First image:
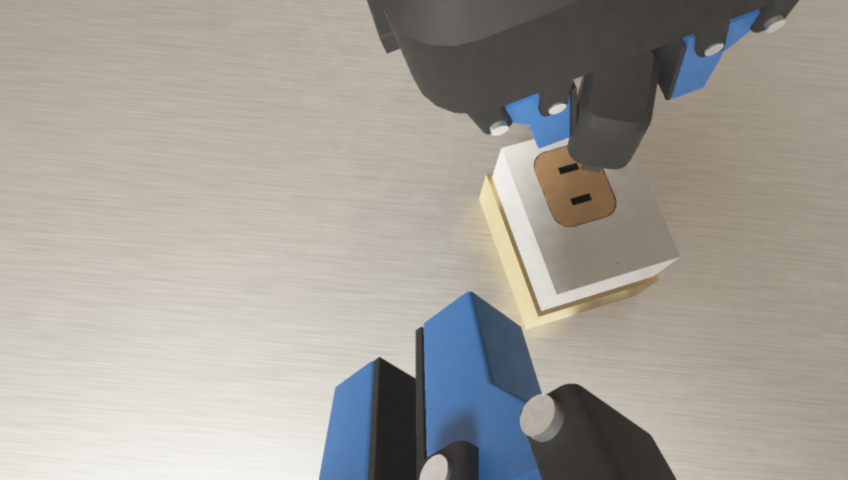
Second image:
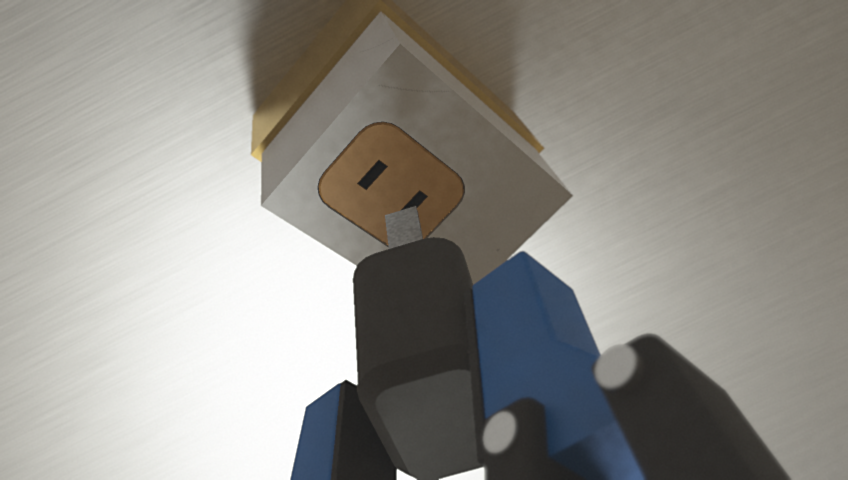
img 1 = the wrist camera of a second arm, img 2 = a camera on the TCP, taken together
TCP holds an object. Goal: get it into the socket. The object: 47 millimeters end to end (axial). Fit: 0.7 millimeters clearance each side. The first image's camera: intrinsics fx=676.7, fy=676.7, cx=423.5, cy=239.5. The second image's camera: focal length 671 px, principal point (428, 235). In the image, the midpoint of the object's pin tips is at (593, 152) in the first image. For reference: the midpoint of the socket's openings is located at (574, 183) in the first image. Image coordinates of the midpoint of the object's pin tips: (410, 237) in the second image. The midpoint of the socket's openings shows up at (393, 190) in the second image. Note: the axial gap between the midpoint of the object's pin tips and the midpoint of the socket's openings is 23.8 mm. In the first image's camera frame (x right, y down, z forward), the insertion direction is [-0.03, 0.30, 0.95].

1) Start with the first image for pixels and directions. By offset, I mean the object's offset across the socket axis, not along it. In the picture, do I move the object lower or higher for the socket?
Move it lower in the picture.
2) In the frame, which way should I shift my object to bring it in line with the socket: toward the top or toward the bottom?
bottom
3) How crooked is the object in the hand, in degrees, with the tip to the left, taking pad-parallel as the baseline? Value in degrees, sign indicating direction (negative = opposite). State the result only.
7
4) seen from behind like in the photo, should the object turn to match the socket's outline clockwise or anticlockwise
anticlockwise
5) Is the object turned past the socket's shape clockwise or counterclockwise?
clockwise
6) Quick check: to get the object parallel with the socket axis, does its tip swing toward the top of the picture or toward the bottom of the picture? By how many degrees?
1° down
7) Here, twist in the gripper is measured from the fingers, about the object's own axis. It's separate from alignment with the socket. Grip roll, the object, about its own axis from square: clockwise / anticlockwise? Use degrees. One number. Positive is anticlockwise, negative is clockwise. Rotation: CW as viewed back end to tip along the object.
-31
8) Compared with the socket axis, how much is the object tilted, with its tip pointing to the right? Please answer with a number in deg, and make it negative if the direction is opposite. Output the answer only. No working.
6
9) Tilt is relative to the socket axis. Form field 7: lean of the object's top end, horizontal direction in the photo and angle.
Left, 6°
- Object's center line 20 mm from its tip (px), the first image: (603, 125)
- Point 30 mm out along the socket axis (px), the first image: (596, 148)
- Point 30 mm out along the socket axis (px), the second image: (417, 261)
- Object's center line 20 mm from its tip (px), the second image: (421, 304)
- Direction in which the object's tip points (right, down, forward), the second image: [-0.12, -0.59, 0.80]
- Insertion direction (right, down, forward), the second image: [-0.20, -0.52, 0.83]
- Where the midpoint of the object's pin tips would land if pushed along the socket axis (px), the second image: (391, 183)
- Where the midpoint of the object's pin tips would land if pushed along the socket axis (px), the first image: (576, 179)
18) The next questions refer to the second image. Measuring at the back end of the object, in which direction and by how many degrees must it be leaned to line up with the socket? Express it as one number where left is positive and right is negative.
-6°
